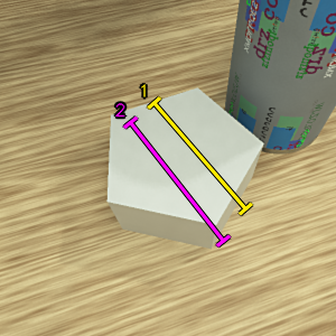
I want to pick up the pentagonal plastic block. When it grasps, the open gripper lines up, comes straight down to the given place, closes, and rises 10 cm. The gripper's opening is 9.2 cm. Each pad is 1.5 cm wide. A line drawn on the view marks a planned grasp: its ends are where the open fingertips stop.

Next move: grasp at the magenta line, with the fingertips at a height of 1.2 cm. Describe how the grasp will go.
It's held firmly, and lifts cleanly.
